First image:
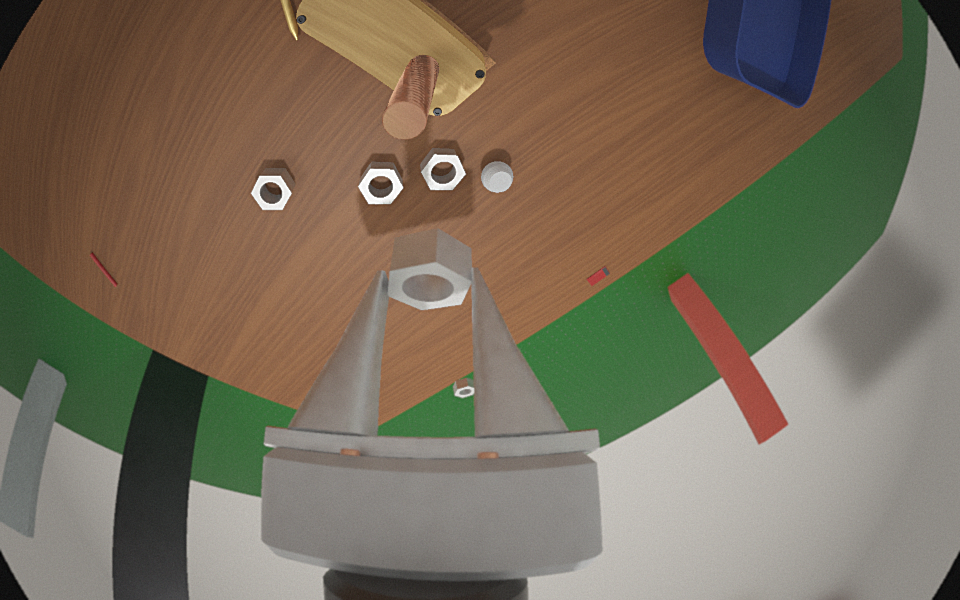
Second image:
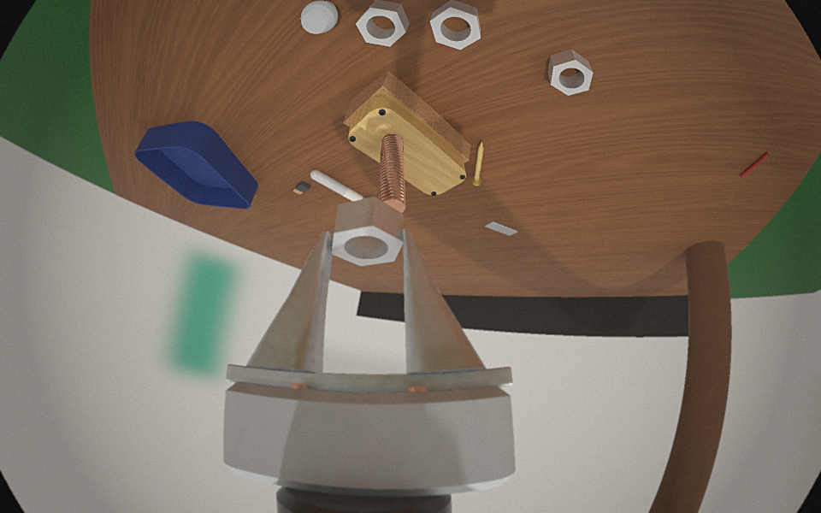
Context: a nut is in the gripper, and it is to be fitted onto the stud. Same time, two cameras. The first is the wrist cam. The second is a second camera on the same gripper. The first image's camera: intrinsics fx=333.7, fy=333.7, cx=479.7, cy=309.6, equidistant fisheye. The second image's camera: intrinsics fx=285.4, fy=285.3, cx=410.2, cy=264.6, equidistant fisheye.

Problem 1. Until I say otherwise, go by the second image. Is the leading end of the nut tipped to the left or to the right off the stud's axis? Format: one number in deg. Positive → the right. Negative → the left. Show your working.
Leading end at (367, 219)
10 mm back along its center line: (366, 240)
If it were straight, that would be at (366, 240)
The difference has a component of 0.3 px to the left
At about 2.57 px/mm, that's 0.3 / 2.57 = 0.1 mm
Its tail end leans asin(0.1 / 10) = 1° that way, so its leading end points to the right
Answer: 1
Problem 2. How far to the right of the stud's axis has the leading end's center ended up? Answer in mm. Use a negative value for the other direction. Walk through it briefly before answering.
Leading end at (367, 219), stud at (391, 208)
Gap along the axis ≈ 32.1 mm
Pushed straight on, it lands at (371, 164)
Its miss has a component of 21.7 px to the left
Scale that way ≈ 1.93 px/mm
Offset = 21.7 / 1.93 = 11.2 mm
Answer: -11.2
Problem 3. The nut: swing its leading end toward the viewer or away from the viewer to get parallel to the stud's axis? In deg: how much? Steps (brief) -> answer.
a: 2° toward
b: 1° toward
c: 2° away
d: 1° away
If it were straight, the nut would be seen about 55° from end-on
It's seen about 53° from end-on
Its tail end leans 55 - 53 = 2° toward the viewer, so its leading end points away from the viewer
Answer: a
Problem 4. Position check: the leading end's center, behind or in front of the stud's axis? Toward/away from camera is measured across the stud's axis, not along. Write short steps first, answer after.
The second image: leading end at (367, 219), stud at (391, 208)
The first image: leading end at (429, 255), stud at (403, 121)
Let g be the gap along the axis, d the offset away from the second image's camera, and s the offset to the right in the second image
s ≈ -11.2 mm
In the second image it looks 4.5 mm out along the axis: 0.79 g + 0.61 d + 0.03 s = 4.5
In the first image it looks 40.6 mm out along the axis: 0.48 g - 0.83 d + 0.28 s = 40.6
Solving: g = 32.4 mm, d = -34.0 mm
Answer: in front
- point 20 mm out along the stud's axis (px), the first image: (393, 151)
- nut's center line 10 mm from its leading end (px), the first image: (428, 279)
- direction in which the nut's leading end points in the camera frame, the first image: [-0.03, -0.88, 0.47]
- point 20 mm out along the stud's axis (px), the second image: (391, 238)
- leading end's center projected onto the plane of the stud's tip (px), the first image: (435, 195)
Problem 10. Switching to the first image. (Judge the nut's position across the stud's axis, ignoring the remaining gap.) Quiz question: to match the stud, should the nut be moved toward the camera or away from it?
Toward it
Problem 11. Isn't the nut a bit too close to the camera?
No
